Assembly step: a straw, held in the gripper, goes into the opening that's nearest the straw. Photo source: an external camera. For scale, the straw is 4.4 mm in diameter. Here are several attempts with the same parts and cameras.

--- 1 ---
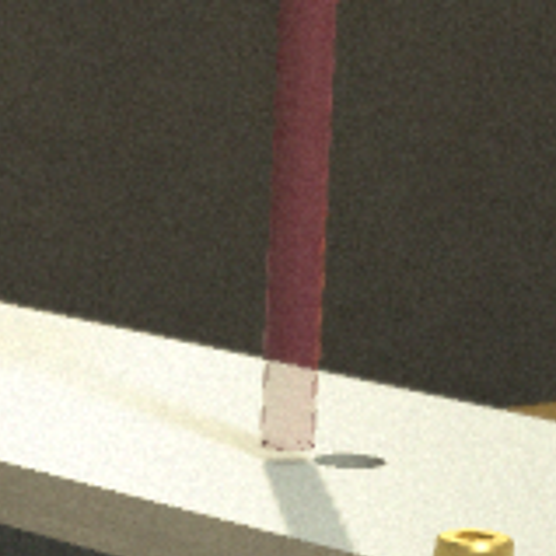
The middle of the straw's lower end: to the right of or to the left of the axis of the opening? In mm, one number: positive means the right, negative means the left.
-5

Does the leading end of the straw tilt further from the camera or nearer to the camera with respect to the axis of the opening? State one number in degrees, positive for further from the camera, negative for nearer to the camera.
0

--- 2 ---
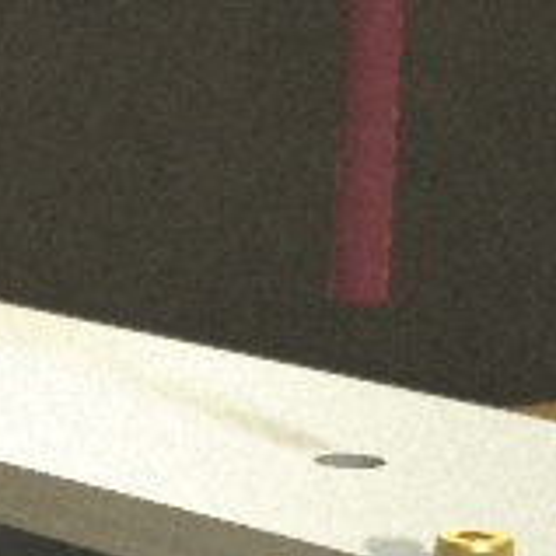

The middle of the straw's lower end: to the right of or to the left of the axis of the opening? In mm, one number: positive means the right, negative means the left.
0

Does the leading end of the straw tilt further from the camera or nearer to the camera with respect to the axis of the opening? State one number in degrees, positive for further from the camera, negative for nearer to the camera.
0

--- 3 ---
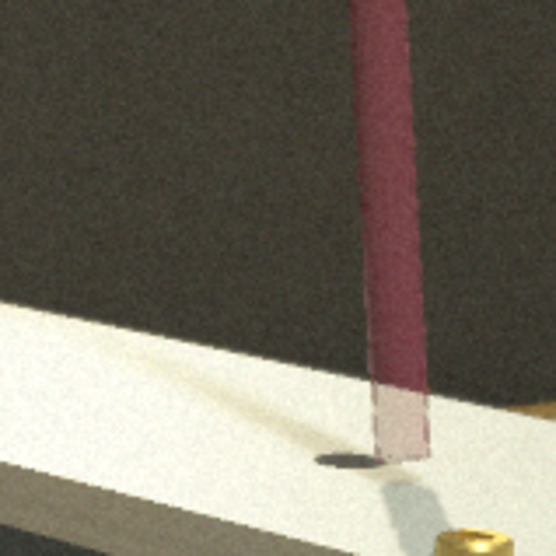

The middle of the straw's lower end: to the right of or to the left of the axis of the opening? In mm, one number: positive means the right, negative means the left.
4

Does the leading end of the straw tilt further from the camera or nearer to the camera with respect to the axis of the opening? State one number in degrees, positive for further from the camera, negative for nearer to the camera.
-19

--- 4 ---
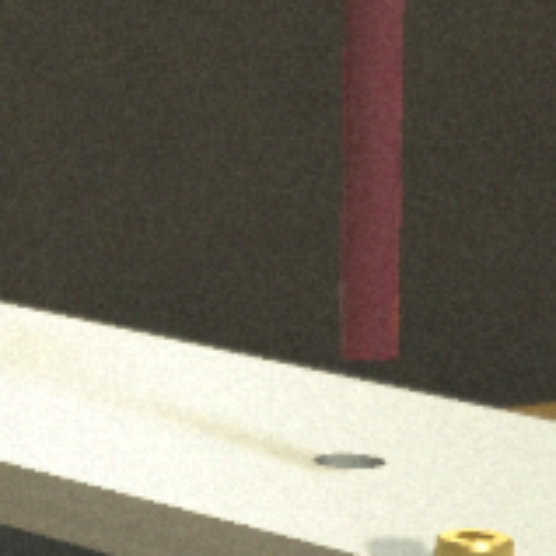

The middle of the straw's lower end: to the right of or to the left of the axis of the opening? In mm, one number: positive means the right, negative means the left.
1

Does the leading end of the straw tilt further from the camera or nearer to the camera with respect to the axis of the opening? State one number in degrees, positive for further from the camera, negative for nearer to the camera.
1

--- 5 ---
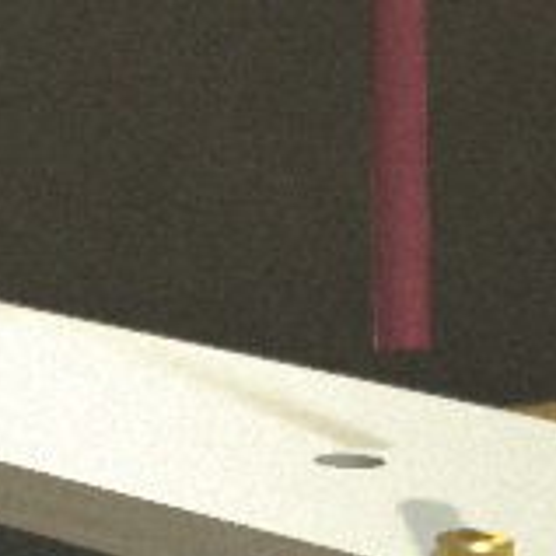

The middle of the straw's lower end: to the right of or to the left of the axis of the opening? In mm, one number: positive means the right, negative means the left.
4

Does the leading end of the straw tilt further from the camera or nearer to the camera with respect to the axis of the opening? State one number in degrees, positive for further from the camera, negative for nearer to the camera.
-10

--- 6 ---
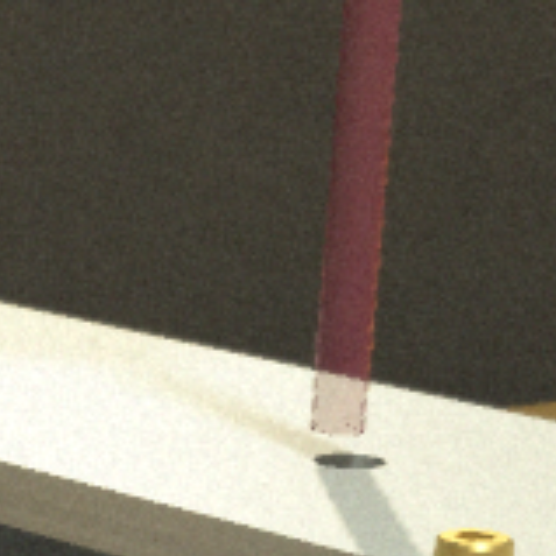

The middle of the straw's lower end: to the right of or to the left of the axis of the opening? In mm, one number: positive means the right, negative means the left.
-1

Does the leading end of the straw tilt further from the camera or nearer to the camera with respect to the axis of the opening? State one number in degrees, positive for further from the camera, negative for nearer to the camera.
0

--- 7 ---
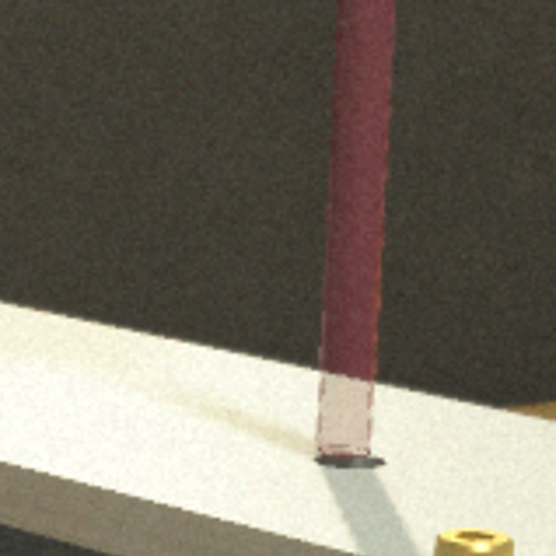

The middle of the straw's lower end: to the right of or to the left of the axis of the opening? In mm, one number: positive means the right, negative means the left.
-1

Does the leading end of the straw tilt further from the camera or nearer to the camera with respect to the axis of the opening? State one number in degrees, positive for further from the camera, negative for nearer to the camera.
0
